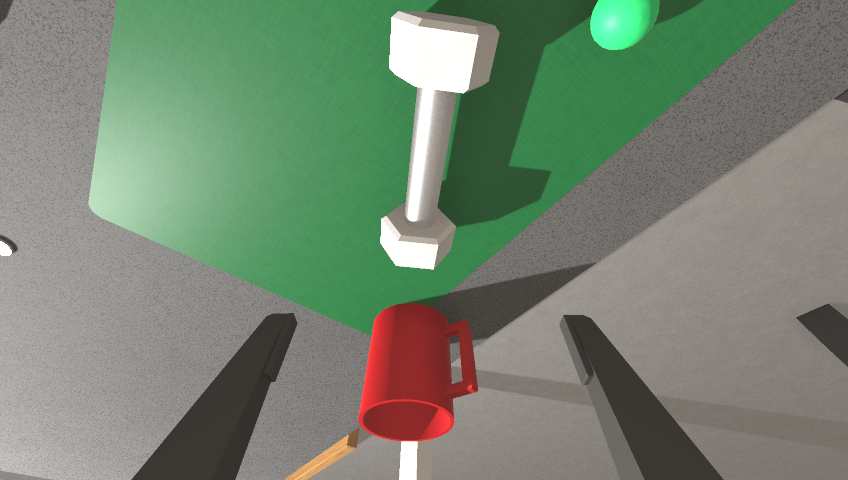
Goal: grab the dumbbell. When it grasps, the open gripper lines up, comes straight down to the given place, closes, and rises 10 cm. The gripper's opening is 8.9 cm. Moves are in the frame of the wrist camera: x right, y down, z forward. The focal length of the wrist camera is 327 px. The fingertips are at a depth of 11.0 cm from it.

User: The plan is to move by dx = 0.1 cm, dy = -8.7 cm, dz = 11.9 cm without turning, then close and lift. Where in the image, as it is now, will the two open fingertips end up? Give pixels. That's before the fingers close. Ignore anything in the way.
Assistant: [363, 153] and [490, 153]

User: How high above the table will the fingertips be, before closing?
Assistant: 1.7 cm

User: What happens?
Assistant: It's held firmly, and lifts cleanly.
